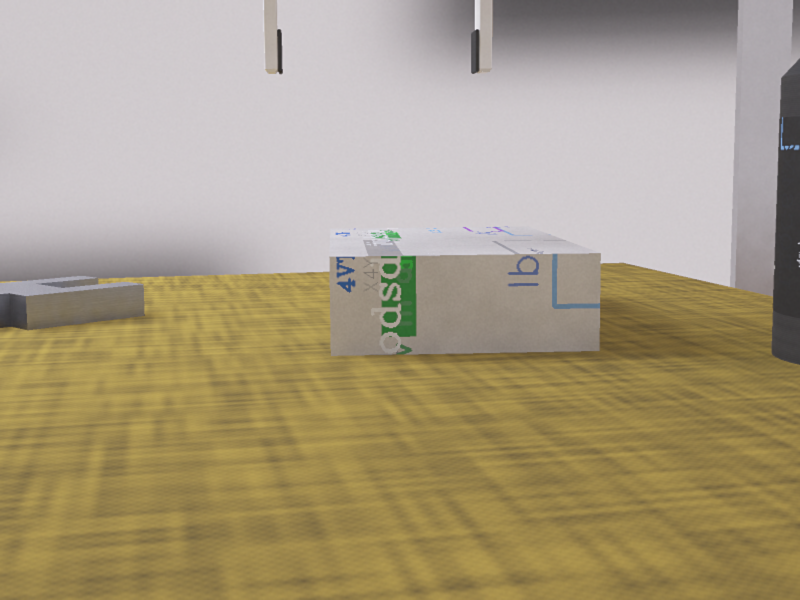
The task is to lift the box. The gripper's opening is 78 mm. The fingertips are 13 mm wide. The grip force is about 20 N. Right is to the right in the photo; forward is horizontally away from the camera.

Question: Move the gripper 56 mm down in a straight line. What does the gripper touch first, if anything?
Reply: Nothing
